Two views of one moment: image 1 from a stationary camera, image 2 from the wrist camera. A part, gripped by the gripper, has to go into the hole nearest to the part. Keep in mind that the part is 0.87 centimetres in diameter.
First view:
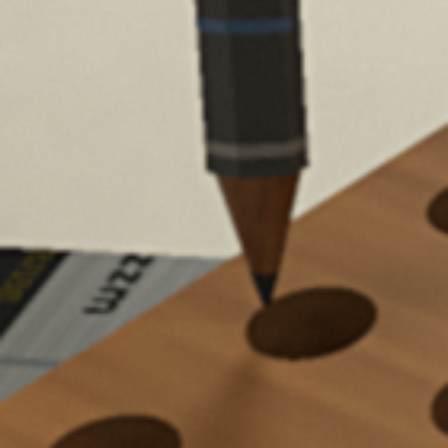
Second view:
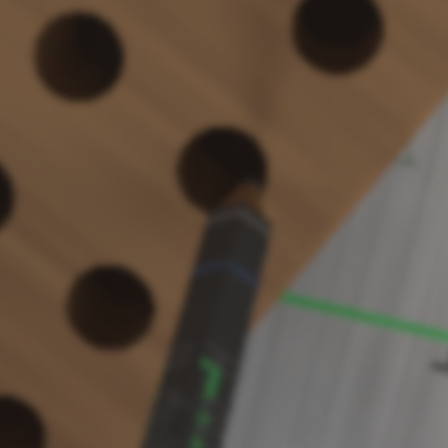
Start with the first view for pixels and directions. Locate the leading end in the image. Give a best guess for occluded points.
(266, 304)

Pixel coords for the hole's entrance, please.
(311, 322)

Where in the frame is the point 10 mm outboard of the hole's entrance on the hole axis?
(288, 224)

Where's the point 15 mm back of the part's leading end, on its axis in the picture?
(255, 131)

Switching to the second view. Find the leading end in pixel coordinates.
(251, 179)

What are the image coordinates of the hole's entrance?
(222, 171)

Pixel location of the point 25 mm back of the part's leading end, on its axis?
(221, 299)

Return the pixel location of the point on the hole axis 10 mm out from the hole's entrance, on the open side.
(215, 186)

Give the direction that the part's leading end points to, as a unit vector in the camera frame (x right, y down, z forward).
[0.25, -0.49, 0.83]

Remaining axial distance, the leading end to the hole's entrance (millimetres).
2 mm

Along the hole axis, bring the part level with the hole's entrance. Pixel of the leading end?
(252, 177)

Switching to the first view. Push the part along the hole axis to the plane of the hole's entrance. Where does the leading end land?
(270, 321)

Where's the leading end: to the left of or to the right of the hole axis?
Left

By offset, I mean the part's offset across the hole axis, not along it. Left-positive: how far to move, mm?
-3 mm

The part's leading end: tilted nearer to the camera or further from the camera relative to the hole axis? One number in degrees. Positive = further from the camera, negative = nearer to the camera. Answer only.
-19

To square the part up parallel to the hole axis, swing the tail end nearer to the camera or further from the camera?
Nearer

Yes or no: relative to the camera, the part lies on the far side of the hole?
Yes

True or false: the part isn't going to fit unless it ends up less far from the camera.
True

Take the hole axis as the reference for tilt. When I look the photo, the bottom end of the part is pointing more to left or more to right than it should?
left
